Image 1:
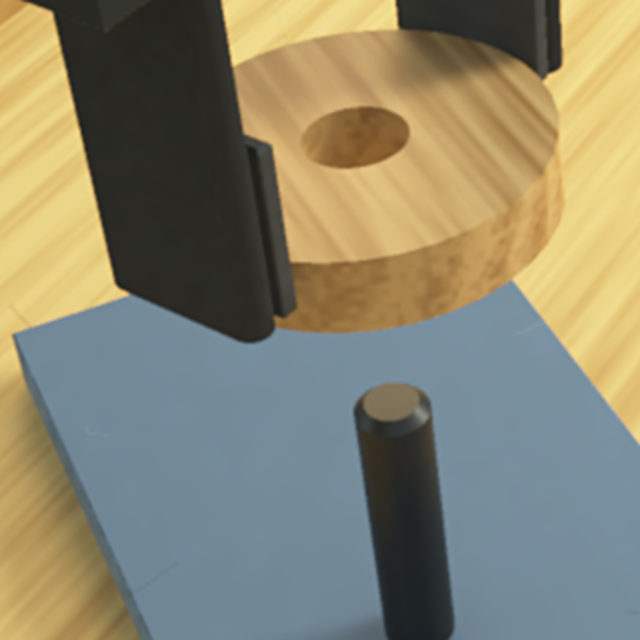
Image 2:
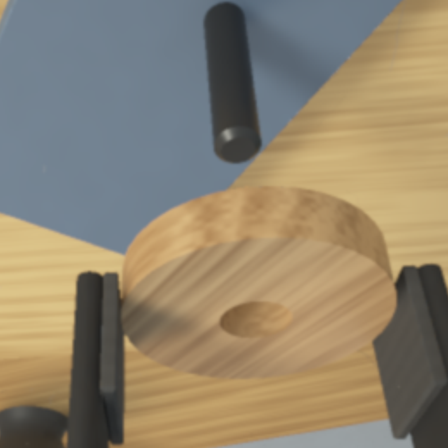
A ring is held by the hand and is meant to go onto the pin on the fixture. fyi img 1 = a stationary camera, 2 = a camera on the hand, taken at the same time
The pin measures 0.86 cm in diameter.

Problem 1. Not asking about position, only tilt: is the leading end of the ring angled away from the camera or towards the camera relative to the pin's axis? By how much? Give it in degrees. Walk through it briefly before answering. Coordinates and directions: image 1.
If it were straight, the ring would be seen about 52° from end-on
It's seen about 55° from end-on
Its rear end leans 55 - 52 = 3° away from the camera, so its leading end points towards the camera
=> Towards, 3 deg
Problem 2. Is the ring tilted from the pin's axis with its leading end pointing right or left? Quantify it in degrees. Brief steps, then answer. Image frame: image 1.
Leading end at [366, 207]
10 mm back along its center line: [353, 124]
If it were straight, that would be at [356, 126]
The difference has a component of 2.5 px left
At about 10.29 px/mm, that's 2.5 / 10.29 = 0.2 mm
Its rear end leans asin(0.2 / 10) = 1° that way, so its leading end points right
=> Right, 1 deg
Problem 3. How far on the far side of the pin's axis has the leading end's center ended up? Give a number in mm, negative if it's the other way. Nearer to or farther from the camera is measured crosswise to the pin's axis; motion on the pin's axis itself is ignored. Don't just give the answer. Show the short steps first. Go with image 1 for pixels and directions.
Image 1: leading end at [366, 207], pin at [391, 401]
Image 2: leading end at [251, 273], pin at [238, 150]
Let g be the gap along the axis, d the offset away from image 1's camera, and s the offset to the right in image 1
s ≈ 0.0 mm
In image 1 it looks 19.7 mm out along the axis: 0.73 g + 0.68 d = 19.7
In image 2 it looks 0.0 mm across the axis (right is positive): -0.85 d - 0.52 s = 0.0
Solving: g = 27.0 mm, d = 0.0 mm
=> 0.0
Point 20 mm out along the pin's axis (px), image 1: [373, 260]
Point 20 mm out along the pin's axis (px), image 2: [247, 238]
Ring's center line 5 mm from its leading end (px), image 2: [253, 300]
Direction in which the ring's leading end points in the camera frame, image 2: [0.00, -0.88, 0.48]
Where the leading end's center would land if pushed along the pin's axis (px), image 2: [238, 150]
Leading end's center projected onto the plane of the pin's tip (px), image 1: [391, 401]
